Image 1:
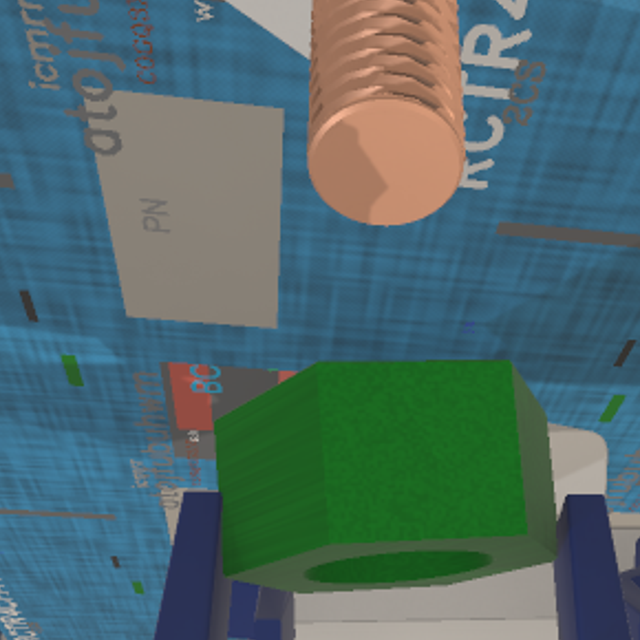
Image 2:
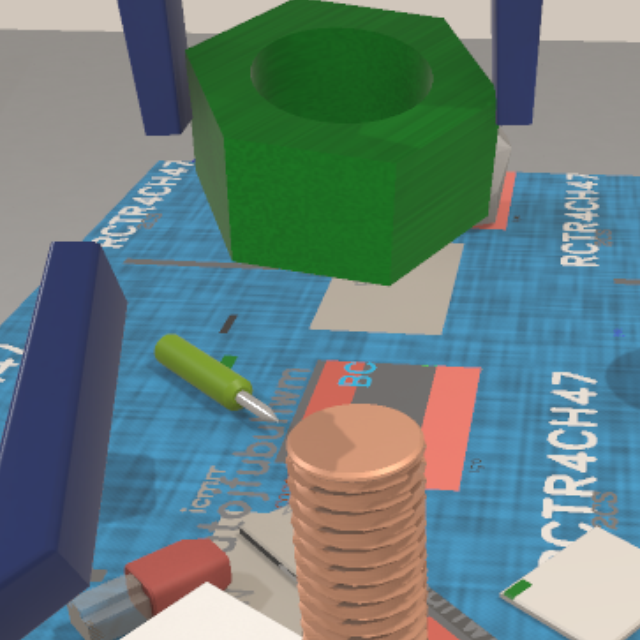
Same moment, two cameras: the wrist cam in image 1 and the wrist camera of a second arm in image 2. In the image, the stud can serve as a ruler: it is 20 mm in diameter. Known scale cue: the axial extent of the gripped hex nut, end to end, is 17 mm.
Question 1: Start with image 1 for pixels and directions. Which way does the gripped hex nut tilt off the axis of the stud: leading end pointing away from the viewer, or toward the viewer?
toward

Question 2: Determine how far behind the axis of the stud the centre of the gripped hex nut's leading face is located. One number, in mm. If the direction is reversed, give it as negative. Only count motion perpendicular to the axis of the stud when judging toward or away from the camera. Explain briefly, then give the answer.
Image 1: leading end at [385, 415], stud at [386, 170]
Image 2: leading end at [340, 195], stud at [355, 436]
Let g be the gap along the axis, d the offset away from image 1's camera, and s the offset to the right in image 1
s ≈ -0.3 mm
In image 1 it looks 24.1 mm out along the axis: 0.69 g + 0.73 d = 24.1
In image 2 it looks 30.0 mm out along the axis: 0.85 g - 0.53 d - 0.04 s = 30.0
Solving: g = 35.1 mm, d = -0.2 mm
So: -0.2

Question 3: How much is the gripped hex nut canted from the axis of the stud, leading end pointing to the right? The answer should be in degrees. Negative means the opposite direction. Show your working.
Leading end at [385, 415]
10 mm back along its center line: [393, 504]
If it were straight, that would be at [386, 496]
The difference has a component of 6.7 px to the right
At about 9.36 px/mm, that's 6.7 / 9.36 = 0.7 mm
Its tail end leans asin(0.7 / 10) = 4° that way, so its leading end points to the left
So: -4

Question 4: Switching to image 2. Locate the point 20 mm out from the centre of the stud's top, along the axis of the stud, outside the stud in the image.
[348, 306]

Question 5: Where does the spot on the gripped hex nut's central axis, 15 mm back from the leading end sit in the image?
[342, 88]

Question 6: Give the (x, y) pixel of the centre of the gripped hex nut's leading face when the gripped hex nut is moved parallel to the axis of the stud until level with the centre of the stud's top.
[353, 436]

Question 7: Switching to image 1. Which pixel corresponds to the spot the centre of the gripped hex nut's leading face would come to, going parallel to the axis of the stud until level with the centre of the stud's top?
[383, 169]
